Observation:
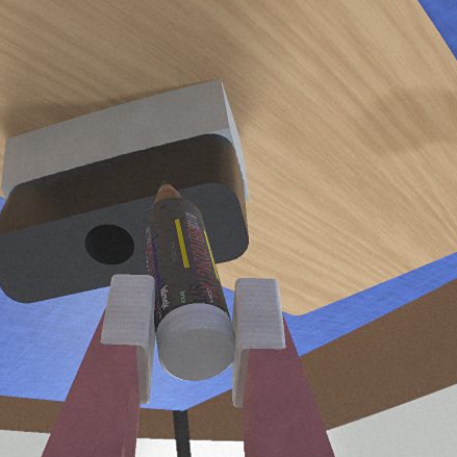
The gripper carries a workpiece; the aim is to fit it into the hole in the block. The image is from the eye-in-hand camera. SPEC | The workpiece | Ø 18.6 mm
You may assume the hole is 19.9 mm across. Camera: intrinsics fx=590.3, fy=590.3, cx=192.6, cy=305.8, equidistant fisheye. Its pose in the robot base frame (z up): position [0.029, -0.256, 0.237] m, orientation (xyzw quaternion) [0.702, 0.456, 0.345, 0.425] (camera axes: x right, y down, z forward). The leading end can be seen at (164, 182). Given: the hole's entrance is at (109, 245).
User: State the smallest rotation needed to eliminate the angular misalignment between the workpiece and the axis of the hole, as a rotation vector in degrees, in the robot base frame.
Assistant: [8, 0, 4]
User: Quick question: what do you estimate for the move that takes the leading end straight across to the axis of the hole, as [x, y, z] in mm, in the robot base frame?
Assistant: [18.9, -32.7, 10.4]
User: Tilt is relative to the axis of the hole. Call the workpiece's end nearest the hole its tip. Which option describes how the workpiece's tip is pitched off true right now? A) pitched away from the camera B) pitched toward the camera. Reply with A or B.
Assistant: A
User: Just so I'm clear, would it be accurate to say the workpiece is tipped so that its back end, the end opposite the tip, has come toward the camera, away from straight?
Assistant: Yes
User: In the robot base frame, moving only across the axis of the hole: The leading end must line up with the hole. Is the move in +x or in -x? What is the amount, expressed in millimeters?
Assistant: +x, 18.9 mm
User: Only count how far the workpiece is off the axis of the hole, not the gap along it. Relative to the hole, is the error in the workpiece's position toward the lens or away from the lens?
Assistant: Toward the lens
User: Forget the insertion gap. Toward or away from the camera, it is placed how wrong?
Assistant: Too much toward the camera
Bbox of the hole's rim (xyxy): [84, 224, 134, 264]
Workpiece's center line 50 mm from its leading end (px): (180, 262)
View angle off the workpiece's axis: 27°
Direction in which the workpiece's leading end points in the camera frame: [-0.13, -0.62, 0.77]
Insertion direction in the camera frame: [0.02, -0.67, 0.75]
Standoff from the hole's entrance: 6.1 mm
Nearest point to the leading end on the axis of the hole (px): (107, 254)
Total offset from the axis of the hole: 39.2 mm
